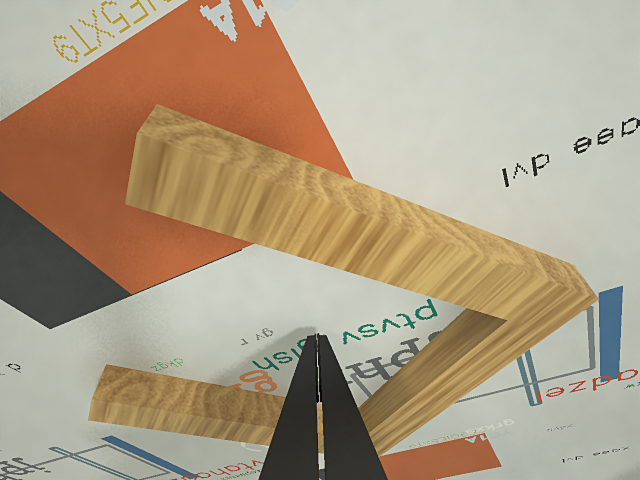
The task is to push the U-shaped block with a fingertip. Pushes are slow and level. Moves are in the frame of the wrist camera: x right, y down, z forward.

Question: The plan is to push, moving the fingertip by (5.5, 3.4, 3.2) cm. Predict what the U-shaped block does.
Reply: It slides along with almost no turn.

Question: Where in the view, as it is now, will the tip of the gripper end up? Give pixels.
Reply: (442, 399)

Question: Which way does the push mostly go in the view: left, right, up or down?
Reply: right

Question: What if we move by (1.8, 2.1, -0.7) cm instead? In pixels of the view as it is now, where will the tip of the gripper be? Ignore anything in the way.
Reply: (369, 408)
